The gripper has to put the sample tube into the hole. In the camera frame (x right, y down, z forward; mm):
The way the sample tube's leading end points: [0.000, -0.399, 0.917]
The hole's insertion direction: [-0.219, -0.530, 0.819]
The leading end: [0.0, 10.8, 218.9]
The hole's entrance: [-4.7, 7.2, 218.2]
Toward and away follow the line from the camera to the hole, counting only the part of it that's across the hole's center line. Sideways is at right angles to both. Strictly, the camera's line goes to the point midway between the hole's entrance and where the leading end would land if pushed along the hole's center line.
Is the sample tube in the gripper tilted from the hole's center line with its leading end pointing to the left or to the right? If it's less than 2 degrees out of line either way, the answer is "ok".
right

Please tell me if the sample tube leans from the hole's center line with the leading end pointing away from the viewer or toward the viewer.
away

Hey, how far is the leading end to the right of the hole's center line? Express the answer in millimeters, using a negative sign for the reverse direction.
+3

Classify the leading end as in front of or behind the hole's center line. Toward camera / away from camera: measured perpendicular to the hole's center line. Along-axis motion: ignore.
behind
